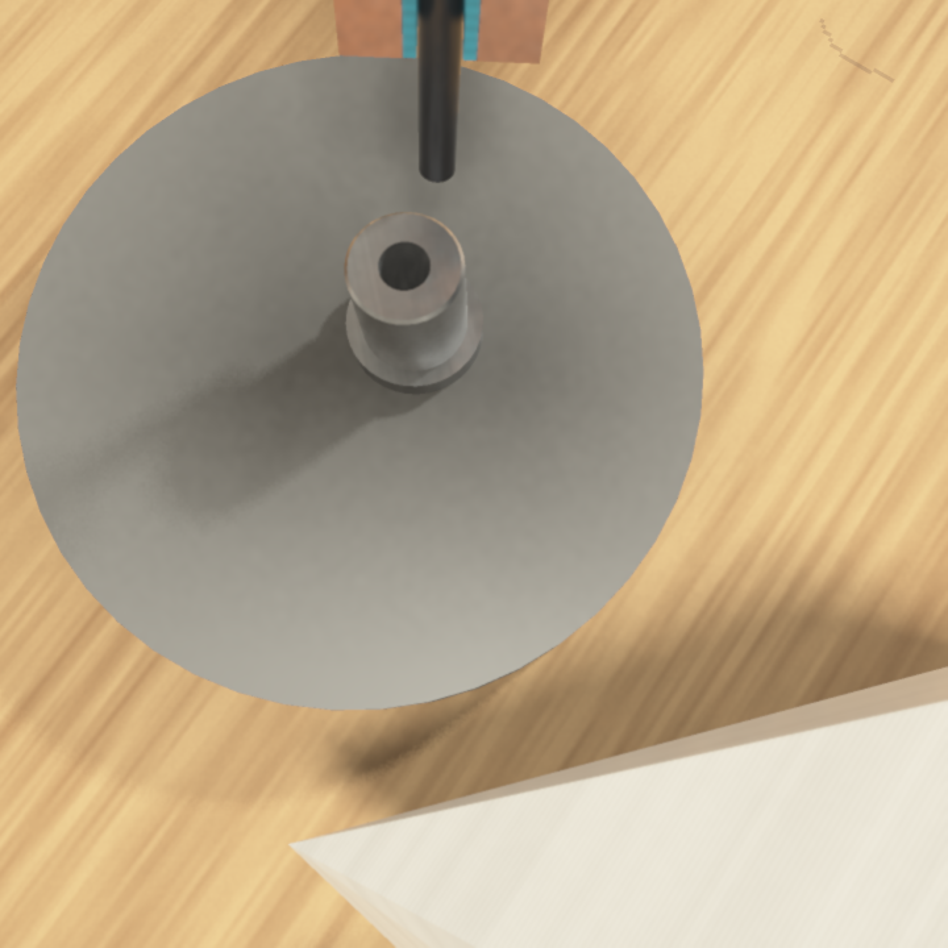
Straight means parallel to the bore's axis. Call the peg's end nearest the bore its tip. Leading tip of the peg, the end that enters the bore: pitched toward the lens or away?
Toward the lens

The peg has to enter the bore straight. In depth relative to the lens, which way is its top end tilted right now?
Away from the lens

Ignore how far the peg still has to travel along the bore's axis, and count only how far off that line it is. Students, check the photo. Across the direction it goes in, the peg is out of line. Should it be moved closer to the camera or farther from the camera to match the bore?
Closer

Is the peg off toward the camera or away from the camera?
away from the camera

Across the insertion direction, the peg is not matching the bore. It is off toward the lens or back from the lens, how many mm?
Back from the lens, 11.0 mm.

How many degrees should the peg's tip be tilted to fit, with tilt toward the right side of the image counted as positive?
5°

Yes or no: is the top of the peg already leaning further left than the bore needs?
no

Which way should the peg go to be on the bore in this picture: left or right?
left

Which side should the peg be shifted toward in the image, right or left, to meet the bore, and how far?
Left, 5.1 mm

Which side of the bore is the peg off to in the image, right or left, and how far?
Right, 5.1 mm
